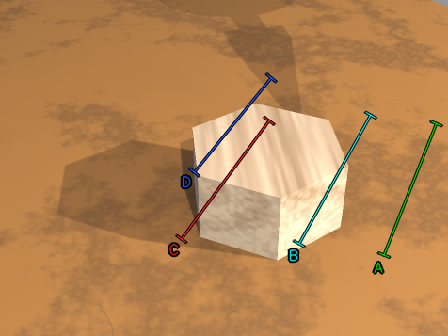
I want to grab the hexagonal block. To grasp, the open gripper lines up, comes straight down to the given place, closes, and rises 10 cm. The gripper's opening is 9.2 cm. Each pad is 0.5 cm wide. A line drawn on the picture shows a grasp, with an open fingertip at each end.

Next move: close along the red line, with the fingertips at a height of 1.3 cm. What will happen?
It's held firmly, and lifts cleanly.
